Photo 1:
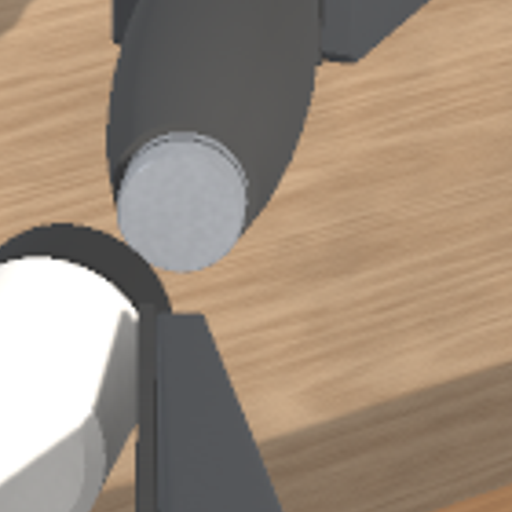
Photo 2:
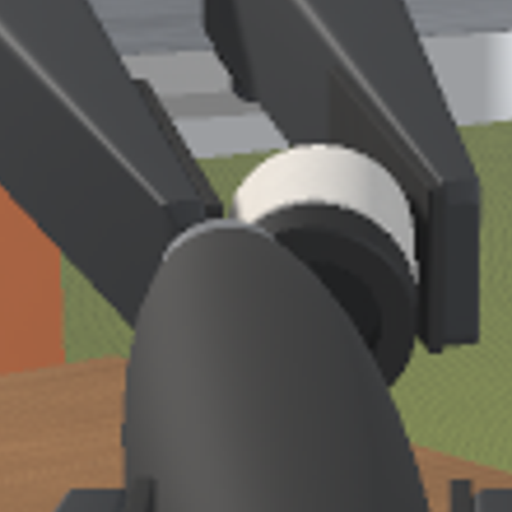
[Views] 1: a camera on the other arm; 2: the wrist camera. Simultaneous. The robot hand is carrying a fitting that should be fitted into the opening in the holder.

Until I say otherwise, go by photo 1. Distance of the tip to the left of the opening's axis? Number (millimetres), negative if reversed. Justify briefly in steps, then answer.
Tip at (179, 215), opening at (74, 318)
Gap along the axis ≈ 7.6 mm
Pushed straight in, it lands at (158, 250)
Its miss has a component of 84.7 px to the right
Scale that way ≈ 12.28 px/mm
Offset = 84.7 / 12.28 = 6.9 mm
Answer: -6.9

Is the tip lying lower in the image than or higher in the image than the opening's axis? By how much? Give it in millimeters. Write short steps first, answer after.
Tip at (179, 215), opening at (74, 318)
Gap along the axis ≈ 7.6 mm
Pushed straight in, it lands at (158, 250)
Its miss has a component of 76.4 px toward the top of the picture
Scale that way ≈ 11.57 px/mm
Offset = 76.4 / 11.57 = 6.6 mm
Answer: Higher, 6.6 mm

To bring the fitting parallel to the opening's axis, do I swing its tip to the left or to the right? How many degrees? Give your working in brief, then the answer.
Tip at (179, 215)
50 mm back along its center line: (226, 33)
If it were straight, that would be at (285, 38)
The difference has a component of 59.1 px to the left
At about 9.73 px/mm, that's 59.1 / 9.73 = 6.1 mm
Its back end leans asin(6.1 / 50) = 7° that way, so its tip points to the right
Answer: Left, 7°

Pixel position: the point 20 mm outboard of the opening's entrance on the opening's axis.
(132, 228)

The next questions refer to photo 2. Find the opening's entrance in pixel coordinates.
(315, 325)

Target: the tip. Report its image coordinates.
(224, 280)

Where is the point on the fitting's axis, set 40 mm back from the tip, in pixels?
(269, 479)

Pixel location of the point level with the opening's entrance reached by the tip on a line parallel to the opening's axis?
(228, 248)

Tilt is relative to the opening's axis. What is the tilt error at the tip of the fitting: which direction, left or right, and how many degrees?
Left, 7°

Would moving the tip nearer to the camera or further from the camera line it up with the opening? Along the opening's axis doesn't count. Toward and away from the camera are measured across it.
Further

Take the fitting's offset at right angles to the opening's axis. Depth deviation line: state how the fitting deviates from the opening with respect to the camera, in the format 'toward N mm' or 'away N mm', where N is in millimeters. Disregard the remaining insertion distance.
toward 5.8 mm

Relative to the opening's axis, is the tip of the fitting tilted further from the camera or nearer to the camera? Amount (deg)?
Further, 1°

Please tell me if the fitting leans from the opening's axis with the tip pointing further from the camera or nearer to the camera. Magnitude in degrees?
Further, 1°
